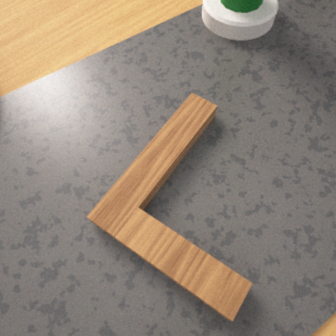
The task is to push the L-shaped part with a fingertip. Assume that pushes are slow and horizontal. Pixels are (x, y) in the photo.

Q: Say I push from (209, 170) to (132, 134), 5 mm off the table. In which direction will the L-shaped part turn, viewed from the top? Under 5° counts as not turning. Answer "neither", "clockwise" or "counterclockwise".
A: counterclockwise
